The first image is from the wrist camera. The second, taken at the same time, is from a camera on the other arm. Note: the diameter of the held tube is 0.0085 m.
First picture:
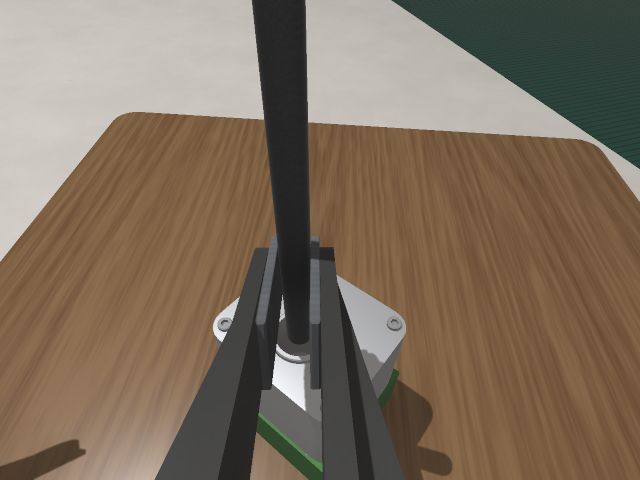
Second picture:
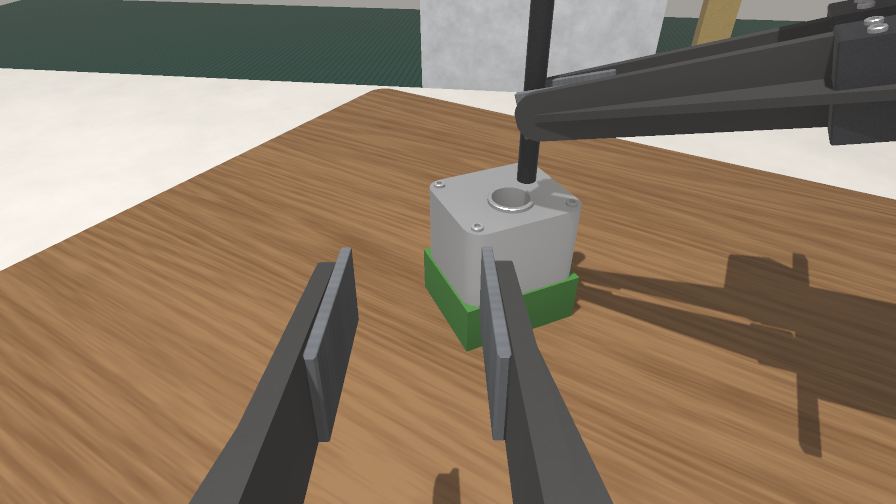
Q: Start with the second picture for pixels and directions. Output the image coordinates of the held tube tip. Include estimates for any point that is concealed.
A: (526, 179)
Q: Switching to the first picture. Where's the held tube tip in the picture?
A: (299, 333)
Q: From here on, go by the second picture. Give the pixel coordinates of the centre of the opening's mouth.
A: (510, 197)
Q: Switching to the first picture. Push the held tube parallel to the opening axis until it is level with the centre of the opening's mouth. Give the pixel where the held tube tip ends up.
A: (299, 349)
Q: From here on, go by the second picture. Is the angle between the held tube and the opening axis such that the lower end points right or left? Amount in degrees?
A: 1° right
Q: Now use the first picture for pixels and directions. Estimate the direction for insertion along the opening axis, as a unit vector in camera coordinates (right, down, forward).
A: [-0.03, 0.70, 0.72]
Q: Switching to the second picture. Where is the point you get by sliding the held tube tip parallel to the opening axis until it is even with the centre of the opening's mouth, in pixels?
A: (524, 200)
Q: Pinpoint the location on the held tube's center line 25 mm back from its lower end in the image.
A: (531, 126)
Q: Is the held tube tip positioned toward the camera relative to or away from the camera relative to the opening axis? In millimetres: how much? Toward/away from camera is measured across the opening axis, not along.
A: 2 mm toward
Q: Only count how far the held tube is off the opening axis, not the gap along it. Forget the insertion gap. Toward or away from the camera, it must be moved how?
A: Away from the camera
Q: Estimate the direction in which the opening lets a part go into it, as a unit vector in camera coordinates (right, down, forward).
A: [0.00, 0.80, 0.60]
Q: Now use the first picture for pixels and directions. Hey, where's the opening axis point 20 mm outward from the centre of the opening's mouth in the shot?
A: (299, 300)
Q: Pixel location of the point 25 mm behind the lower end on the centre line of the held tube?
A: (296, 286)
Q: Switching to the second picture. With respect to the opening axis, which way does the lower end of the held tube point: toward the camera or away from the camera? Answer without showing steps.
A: away
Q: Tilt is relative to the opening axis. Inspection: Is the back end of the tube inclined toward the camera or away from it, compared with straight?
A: The back end is inclined 2° toward the camera.
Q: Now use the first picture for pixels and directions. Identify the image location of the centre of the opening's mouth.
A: (299, 333)
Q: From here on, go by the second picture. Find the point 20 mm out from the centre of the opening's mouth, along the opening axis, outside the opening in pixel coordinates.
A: (514, 157)
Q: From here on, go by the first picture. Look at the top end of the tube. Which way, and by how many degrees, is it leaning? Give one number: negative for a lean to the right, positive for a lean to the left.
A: +2°
